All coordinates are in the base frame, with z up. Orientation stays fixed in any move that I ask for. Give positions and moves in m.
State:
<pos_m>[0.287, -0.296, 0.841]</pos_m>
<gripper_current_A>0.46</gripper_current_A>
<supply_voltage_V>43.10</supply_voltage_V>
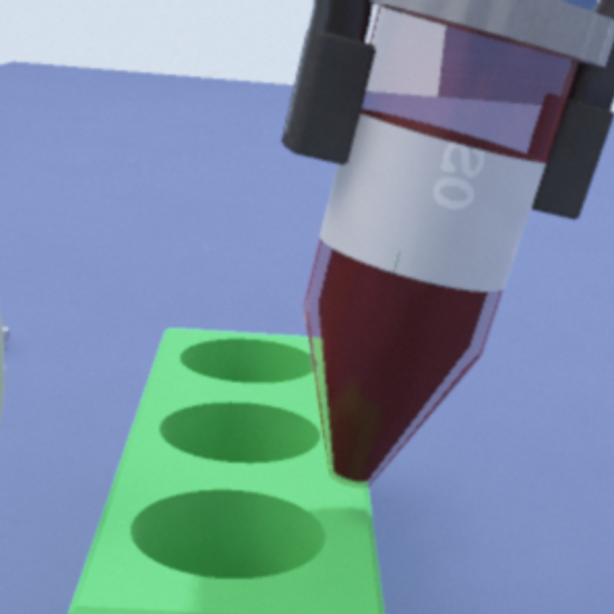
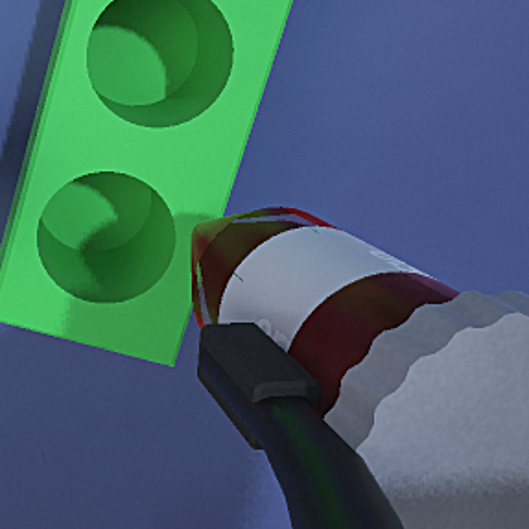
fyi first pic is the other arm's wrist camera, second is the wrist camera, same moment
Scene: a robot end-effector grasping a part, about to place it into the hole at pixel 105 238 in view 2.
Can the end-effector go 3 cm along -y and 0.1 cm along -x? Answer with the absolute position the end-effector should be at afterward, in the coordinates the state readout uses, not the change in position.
[0.286, -0.326, 0.841]
